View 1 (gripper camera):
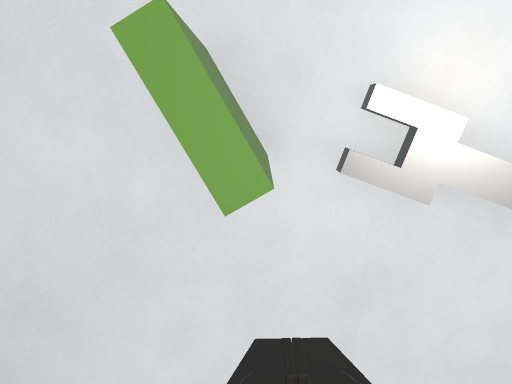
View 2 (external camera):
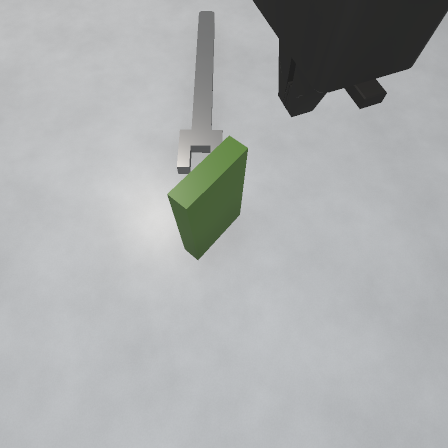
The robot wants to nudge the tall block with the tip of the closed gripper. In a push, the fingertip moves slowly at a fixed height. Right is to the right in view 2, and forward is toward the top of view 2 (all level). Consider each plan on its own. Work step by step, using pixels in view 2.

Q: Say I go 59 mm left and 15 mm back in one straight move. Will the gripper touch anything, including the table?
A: Path of the gripper's tip: (294, 104) to (197, 122)
Height above the table: 95 mm to 95 mm
Nothing is in the way.
Answer: No.

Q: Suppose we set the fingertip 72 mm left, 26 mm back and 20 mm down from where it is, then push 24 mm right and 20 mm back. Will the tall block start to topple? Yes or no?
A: Center of mass: (211, 206)
Path: (178, 159) to (216, 186)
The push is 75 mm up, and the edge of the base is 7 mm past the center of mass.
Tipping takes table friction over about 0.1, and most tables have more.
Answer: Yes
